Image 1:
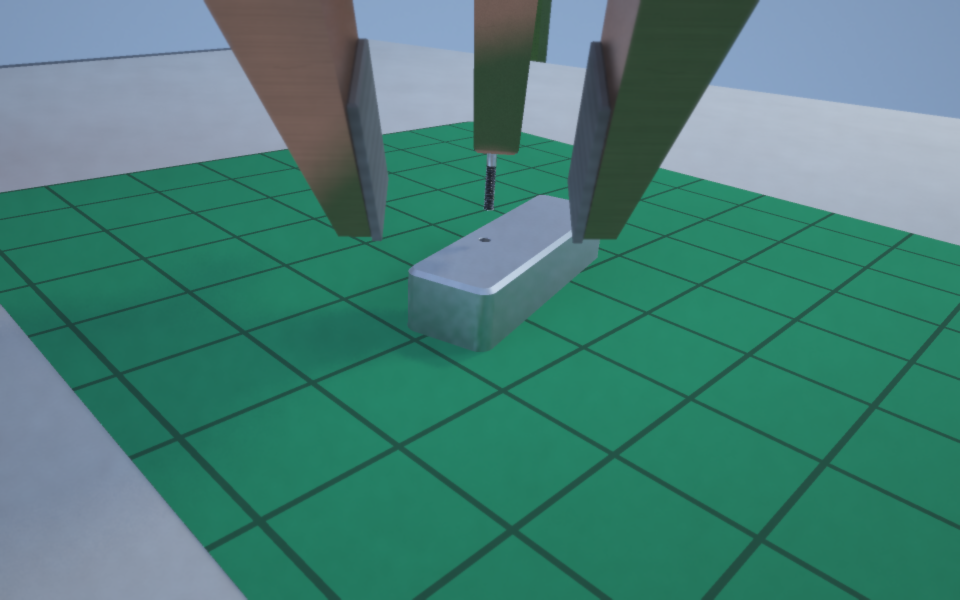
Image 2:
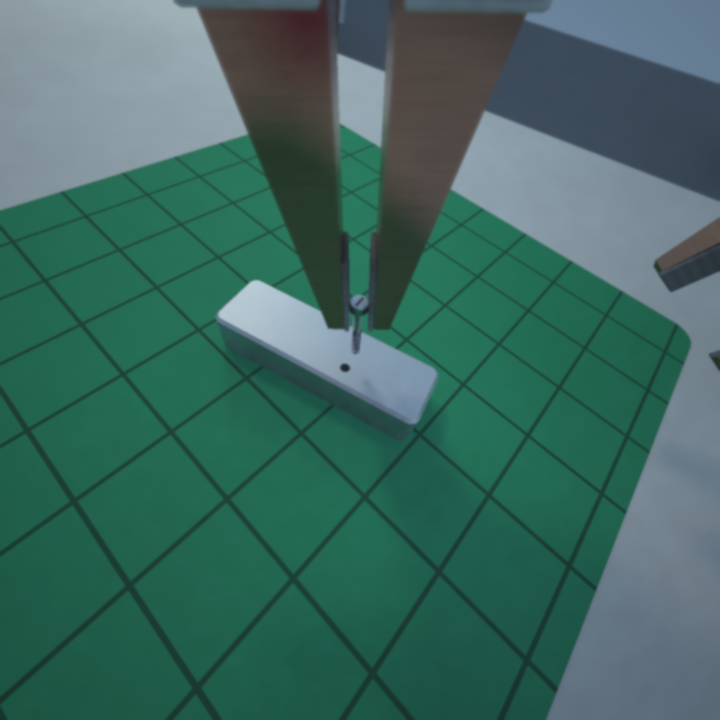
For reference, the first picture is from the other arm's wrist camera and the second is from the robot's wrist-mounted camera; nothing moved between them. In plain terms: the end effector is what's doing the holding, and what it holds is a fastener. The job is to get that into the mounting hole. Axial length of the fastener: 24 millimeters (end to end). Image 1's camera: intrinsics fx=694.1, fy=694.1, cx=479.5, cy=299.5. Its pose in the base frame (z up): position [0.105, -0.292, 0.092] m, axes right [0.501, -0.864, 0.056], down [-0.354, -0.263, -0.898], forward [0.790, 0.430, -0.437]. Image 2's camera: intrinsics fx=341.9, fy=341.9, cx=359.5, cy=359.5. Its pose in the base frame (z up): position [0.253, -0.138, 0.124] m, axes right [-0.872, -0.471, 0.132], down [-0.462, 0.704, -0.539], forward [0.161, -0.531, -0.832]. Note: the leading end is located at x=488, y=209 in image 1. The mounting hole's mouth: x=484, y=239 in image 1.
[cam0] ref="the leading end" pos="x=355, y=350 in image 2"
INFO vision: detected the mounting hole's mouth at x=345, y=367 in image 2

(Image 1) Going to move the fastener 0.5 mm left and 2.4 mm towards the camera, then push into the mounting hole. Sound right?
Not yet. That move goes the wrong way. Swing the fastener's back end 4 degrees towards the camera, pivoting on its leading end. Shift the fastener 0.5 mm left and 2.4 mm away from the camera. Then slide it straight in.
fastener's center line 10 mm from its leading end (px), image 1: x=490, y=175
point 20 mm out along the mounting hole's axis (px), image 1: x=488, y=174
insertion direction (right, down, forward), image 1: [-0.06, 0.90, 0.44]
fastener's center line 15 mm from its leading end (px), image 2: x=357, y=322
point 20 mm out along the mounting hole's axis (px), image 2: x=351, y=334
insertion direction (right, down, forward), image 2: [-0.13, 0.54, 0.83]
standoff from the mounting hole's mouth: 10.3 mm
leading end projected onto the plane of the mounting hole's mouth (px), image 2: x=351, y=366
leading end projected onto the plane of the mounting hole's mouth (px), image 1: x=486, y=242
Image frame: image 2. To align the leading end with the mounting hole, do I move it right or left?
left
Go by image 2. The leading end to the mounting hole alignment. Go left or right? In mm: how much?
2.3 mm left
